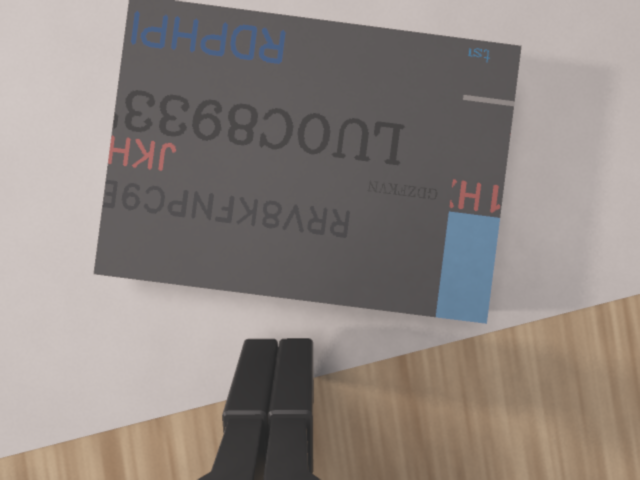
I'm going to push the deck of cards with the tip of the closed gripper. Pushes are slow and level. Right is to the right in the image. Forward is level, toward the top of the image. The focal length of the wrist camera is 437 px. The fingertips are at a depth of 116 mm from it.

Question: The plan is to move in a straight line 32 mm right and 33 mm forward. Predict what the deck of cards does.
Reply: It slides, and turns counterclockwise by about 25° (seen from above).

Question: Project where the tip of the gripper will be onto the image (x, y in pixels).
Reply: (399, 239)

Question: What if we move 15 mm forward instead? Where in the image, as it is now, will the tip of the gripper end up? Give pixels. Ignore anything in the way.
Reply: (279, 309)

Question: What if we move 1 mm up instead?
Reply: (279, 366)
